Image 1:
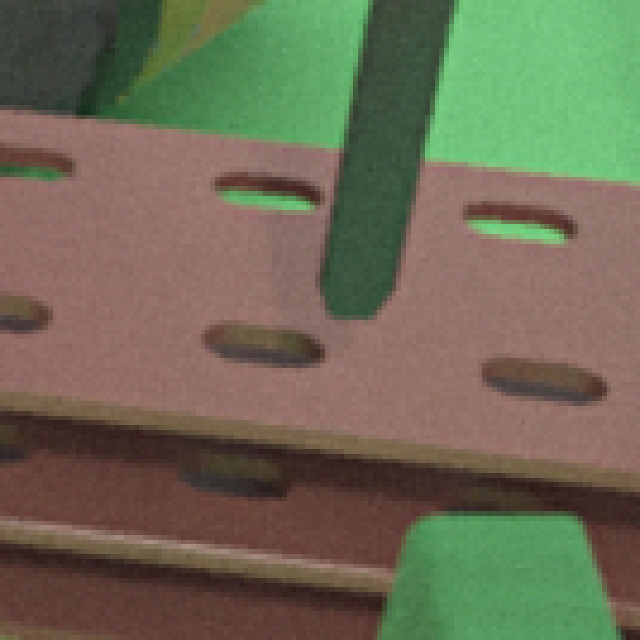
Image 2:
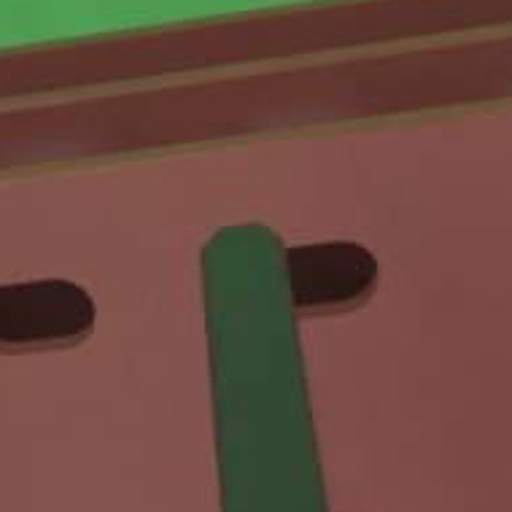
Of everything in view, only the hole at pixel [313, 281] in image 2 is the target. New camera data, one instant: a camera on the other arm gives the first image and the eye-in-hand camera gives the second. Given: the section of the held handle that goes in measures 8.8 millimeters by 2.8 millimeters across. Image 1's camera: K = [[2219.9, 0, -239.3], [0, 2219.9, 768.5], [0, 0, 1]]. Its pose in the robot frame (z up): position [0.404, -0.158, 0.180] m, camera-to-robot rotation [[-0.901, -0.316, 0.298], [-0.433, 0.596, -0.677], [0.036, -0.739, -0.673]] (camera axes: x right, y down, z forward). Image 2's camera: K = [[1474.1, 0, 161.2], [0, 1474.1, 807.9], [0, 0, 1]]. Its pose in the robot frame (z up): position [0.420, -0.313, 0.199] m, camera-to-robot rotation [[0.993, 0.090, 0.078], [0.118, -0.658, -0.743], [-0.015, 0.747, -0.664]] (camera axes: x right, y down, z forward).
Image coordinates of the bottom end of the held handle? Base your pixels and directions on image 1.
(350, 315)
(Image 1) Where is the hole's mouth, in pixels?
(263, 345)
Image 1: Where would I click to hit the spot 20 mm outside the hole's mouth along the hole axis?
(296, 196)
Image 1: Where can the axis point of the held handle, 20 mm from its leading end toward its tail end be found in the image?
(382, 153)
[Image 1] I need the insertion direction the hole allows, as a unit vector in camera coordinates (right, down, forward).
[-0.04, 0.74, 0.67]
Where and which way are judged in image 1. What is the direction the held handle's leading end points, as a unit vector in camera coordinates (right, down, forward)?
[0.01, 0.73, 0.68]
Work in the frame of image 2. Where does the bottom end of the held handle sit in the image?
(239, 232)
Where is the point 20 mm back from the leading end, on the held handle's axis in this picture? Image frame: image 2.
(251, 330)
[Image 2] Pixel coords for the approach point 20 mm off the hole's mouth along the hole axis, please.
(323, 376)
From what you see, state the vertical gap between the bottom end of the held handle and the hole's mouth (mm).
13.3
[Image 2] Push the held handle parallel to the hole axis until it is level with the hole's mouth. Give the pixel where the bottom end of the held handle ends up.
(236, 173)
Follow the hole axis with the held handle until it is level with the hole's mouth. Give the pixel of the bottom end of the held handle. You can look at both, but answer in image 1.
(325, 415)
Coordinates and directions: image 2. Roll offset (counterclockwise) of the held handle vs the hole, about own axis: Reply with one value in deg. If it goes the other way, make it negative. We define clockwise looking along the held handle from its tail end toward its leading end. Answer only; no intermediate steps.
0
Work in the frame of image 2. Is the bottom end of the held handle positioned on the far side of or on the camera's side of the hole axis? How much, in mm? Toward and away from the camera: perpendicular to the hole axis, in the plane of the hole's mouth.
13.9 mm to the camera's side
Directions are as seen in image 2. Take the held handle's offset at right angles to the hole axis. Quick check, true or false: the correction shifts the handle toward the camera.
False
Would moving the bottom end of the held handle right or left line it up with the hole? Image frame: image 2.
right
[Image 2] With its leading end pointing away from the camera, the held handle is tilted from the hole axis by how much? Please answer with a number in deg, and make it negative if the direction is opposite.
1
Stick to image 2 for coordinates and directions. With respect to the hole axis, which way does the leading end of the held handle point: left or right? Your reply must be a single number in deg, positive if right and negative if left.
-2
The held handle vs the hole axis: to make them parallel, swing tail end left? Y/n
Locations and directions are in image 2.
yes
